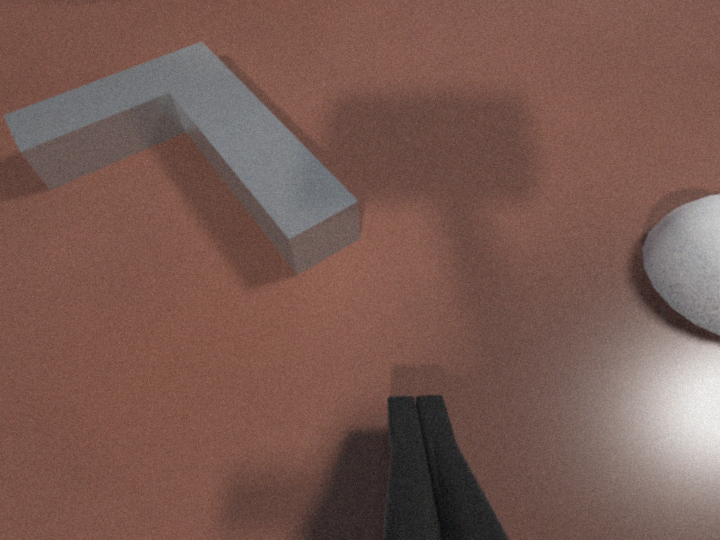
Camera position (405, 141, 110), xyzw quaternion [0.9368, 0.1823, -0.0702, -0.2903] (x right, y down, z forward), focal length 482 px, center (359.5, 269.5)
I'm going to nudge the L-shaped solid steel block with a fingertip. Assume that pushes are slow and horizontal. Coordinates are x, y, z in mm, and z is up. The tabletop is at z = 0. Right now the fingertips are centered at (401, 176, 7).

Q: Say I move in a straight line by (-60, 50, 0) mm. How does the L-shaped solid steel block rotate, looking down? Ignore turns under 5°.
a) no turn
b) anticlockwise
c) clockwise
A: b

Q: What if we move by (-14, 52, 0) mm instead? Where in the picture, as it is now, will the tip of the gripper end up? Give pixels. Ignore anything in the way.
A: (428, 220)

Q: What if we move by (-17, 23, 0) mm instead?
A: (379, 301)
